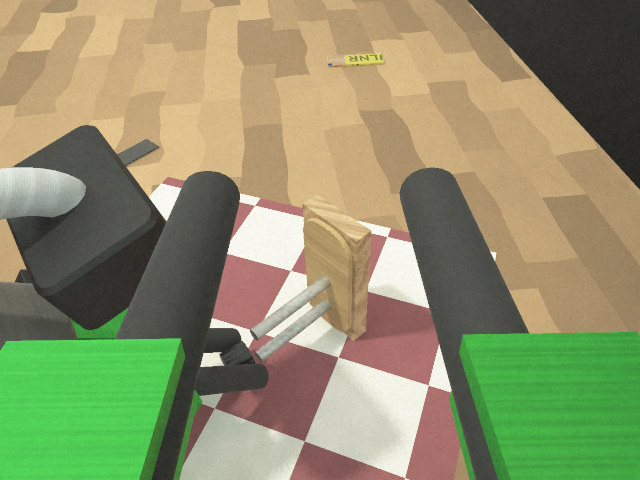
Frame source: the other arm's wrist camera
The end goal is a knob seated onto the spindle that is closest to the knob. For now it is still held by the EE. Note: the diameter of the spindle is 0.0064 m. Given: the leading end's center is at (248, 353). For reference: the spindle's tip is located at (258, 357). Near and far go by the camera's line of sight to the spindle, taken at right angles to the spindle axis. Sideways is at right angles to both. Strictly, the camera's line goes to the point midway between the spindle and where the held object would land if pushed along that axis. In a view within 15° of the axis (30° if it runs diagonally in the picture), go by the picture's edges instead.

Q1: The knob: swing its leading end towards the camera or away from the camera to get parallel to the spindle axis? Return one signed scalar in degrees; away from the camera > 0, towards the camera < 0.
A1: +7
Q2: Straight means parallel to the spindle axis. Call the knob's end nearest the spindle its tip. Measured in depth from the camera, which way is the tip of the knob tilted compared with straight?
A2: Toward the camera
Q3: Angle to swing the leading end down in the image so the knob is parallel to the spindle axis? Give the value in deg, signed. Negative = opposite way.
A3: -7
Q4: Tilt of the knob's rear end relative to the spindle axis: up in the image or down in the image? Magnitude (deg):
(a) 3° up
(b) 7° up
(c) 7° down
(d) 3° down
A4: b
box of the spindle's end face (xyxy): [254, 352, 262, 362]
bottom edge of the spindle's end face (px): (262, 362)
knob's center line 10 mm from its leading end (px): (231, 363)
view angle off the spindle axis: 75°
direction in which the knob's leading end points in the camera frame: [0.83, -0.43, 0.35]
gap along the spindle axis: 2.7 mm
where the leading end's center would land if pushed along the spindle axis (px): (253, 350)
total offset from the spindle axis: 4.5 mm
